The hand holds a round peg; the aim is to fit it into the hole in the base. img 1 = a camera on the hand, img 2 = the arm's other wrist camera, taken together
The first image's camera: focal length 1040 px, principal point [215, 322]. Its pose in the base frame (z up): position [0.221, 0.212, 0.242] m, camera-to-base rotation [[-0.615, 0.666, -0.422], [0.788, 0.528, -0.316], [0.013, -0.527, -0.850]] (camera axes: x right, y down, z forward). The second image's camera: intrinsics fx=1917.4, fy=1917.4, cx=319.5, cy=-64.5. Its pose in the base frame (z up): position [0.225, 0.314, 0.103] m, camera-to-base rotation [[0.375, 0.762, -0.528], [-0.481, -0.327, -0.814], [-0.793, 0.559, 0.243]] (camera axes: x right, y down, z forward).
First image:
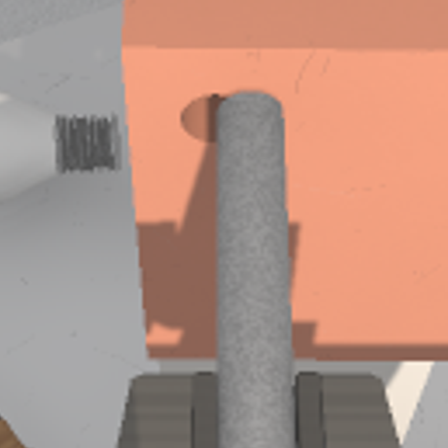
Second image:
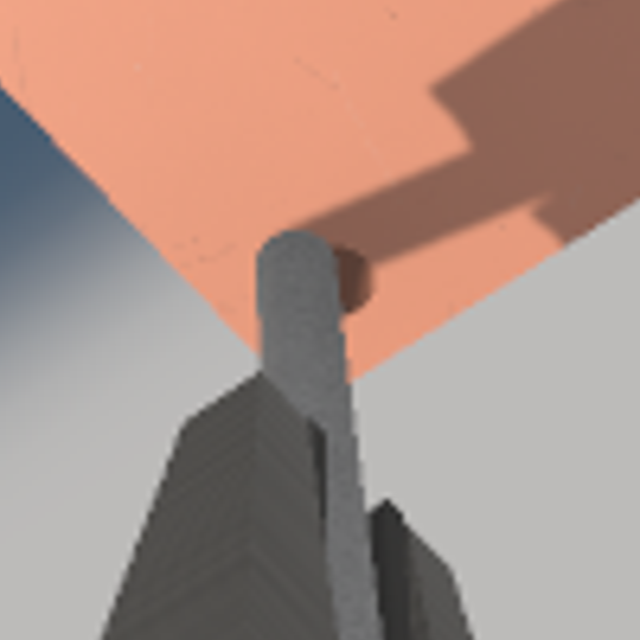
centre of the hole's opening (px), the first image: [215, 119]
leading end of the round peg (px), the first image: [250, 113]
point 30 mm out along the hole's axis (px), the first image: [215, 364]
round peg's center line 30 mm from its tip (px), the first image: [255, 372]
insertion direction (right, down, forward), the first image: [0.00, -0.85, 0.53]
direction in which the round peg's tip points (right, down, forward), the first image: [0.00, -0.89, 0.47]
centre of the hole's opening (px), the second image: [333, 282]
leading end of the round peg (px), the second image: [295, 265]
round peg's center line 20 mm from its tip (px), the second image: [306, 399]
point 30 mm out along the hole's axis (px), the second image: [335, 513]
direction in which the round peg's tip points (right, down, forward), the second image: [-0.06, -0.36, 0.93]
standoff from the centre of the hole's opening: 0.4 mm
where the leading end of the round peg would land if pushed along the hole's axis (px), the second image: [295, 262]
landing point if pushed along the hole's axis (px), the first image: [250, 110]
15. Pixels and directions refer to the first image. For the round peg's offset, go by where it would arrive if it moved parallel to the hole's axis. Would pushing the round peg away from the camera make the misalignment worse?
No
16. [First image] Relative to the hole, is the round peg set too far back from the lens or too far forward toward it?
Too far forward toward the lens, 1.2 mm.
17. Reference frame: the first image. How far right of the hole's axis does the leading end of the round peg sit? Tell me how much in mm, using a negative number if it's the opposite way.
3.7
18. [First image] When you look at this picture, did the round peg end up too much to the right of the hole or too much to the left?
right
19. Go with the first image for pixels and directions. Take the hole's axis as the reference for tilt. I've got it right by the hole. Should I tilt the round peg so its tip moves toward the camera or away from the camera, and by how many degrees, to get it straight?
Tip away from the camera, 4°
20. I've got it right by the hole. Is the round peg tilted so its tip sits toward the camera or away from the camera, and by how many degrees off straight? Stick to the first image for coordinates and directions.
Tip toward the camera, 4°
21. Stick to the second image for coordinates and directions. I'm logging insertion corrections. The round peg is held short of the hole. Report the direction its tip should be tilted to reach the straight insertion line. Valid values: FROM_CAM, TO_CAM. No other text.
TO_CAM
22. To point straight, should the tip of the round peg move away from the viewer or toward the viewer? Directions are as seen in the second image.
toward
